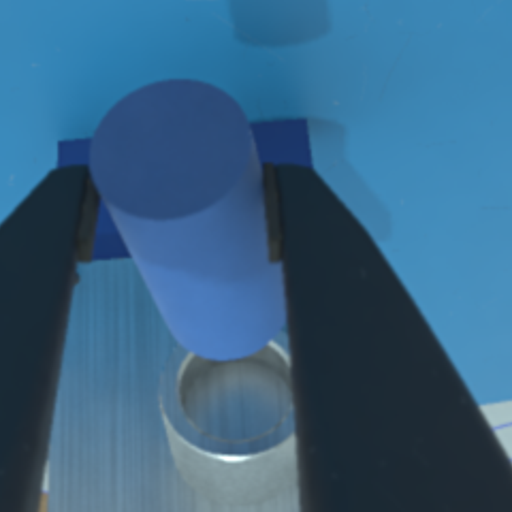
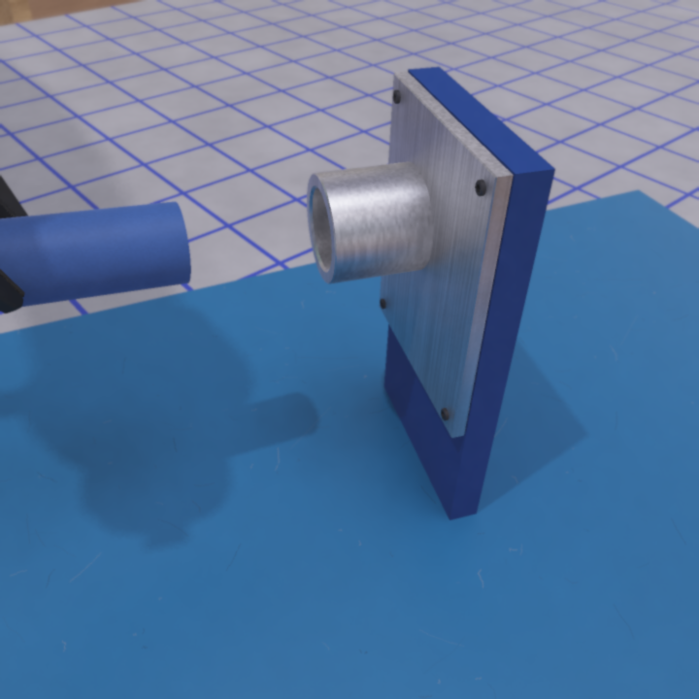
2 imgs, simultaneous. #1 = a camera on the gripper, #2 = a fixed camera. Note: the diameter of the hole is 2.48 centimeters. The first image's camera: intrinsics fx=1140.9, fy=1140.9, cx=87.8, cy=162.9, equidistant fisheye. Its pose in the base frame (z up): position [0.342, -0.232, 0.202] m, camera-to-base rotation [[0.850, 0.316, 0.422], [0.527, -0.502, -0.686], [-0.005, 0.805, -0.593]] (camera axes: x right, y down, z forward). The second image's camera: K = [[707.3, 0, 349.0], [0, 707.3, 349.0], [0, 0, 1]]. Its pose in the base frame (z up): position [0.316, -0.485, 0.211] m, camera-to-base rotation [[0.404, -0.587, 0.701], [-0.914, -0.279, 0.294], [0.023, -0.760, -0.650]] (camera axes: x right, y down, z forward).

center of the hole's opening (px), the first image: [236, 386]
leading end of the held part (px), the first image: [226, 299]
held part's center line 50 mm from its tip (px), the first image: [174, 159]
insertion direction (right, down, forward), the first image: [0.16, 0.59, 0.79]
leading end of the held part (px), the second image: [181, 242]
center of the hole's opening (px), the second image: [320, 229]
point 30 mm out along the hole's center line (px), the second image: [222, 242]
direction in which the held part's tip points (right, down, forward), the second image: [0.92, -0.18, 0.36]
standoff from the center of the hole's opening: 41.6 mm
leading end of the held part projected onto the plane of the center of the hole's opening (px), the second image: [320, 224]
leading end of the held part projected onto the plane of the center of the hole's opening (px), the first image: [236, 394]
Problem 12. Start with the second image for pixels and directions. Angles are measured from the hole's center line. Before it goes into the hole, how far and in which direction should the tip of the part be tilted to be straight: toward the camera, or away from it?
7° toward the camera
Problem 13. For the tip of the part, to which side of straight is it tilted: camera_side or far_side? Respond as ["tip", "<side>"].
["tip", "far_side"]
